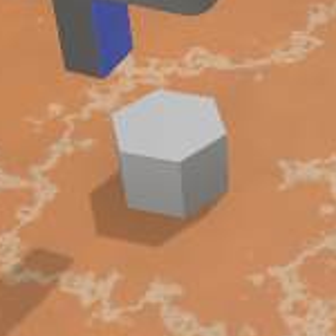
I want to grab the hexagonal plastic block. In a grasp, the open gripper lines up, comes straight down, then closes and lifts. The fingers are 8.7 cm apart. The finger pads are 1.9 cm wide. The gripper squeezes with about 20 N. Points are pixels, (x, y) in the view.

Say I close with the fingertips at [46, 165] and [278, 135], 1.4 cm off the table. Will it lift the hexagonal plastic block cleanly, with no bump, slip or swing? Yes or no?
Yes
